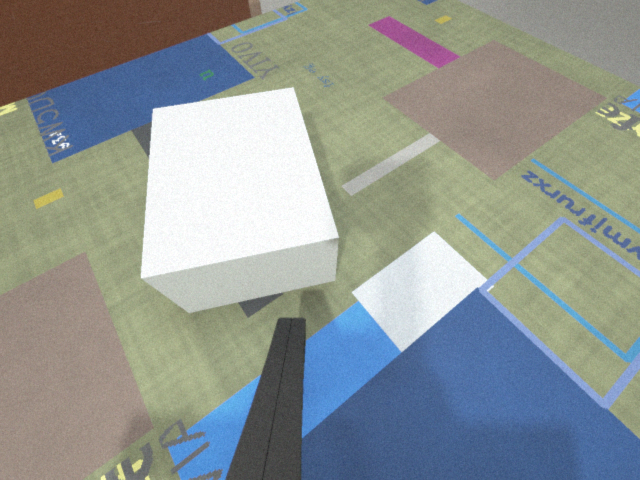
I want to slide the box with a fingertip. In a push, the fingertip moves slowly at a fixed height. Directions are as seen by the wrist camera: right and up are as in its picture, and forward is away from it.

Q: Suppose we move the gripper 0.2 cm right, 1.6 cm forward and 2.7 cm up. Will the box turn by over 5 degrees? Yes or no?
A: Yes
